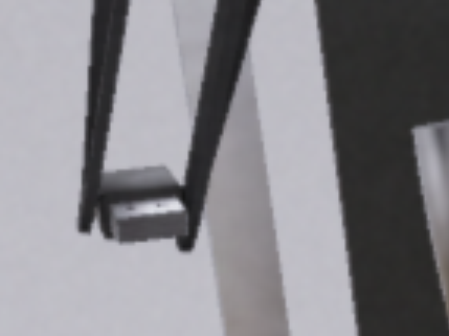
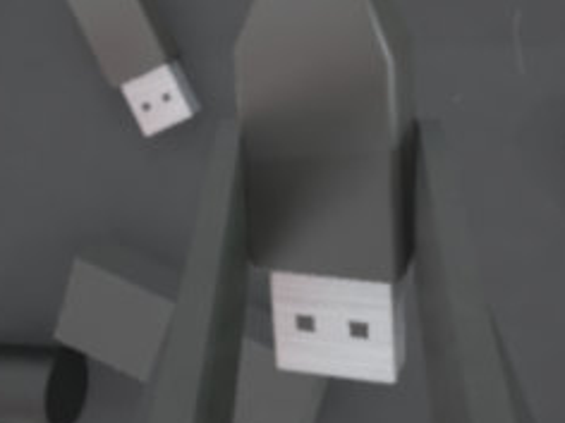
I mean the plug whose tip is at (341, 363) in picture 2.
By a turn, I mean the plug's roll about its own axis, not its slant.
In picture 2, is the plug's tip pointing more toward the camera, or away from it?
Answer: Away

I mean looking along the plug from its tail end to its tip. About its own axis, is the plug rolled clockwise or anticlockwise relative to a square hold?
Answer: Clockwise
